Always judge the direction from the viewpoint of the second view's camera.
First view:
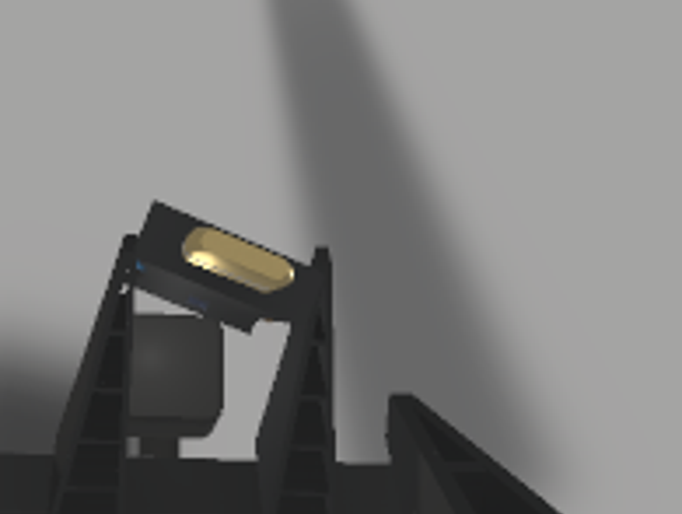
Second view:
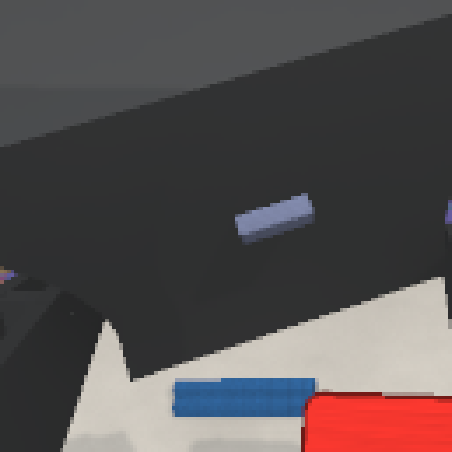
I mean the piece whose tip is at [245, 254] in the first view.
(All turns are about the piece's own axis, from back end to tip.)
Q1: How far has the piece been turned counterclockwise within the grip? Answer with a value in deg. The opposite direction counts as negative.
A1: 19

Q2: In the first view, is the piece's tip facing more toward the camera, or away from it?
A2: toward

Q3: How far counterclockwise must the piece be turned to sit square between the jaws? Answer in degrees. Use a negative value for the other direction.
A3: -19
